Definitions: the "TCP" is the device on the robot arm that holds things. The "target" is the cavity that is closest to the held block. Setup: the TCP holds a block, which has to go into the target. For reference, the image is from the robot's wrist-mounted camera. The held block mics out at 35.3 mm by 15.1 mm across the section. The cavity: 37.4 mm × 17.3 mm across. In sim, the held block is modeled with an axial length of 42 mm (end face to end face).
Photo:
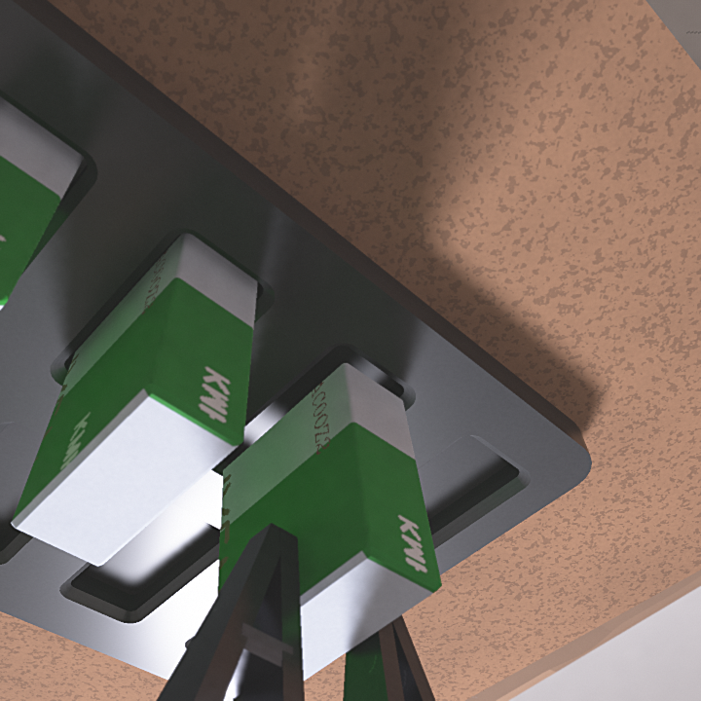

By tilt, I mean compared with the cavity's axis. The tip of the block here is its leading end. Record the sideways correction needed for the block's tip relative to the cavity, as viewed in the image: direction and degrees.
Right, 2.6°

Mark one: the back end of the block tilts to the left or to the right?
right

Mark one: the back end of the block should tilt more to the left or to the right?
left
